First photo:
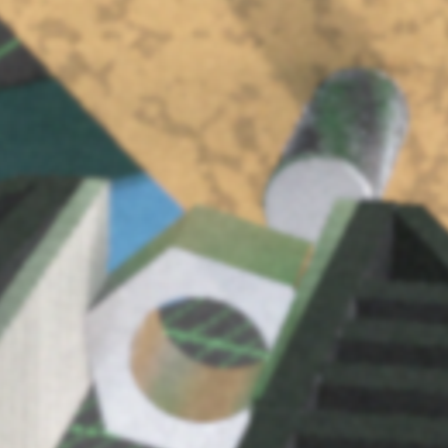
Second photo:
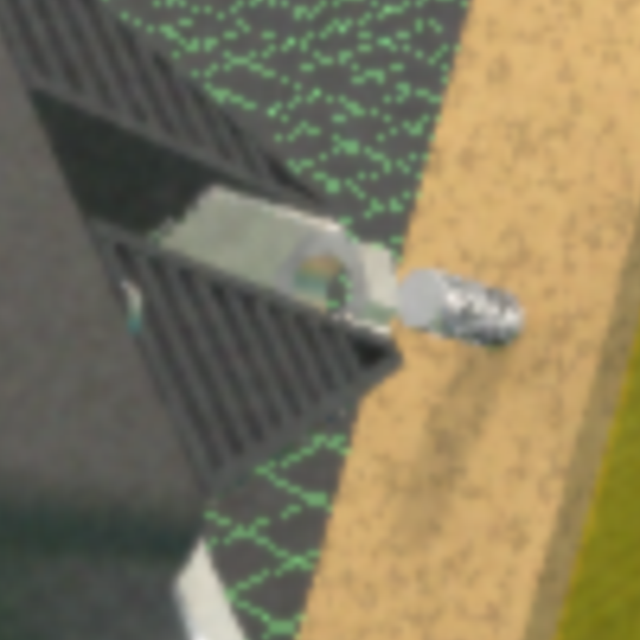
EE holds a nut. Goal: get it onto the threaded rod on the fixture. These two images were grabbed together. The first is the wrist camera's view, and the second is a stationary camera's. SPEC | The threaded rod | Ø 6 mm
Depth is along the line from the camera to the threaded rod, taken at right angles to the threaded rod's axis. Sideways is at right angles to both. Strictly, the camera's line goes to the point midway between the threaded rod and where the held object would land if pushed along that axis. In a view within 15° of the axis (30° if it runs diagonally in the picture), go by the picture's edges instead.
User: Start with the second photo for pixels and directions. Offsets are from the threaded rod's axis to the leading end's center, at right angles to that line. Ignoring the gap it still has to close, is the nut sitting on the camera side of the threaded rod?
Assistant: Yes

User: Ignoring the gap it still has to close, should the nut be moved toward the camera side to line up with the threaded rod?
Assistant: No

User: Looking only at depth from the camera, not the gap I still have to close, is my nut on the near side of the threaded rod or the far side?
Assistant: It's on the near side.

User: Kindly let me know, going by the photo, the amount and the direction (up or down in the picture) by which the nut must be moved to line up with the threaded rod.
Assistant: Up, 1 mm
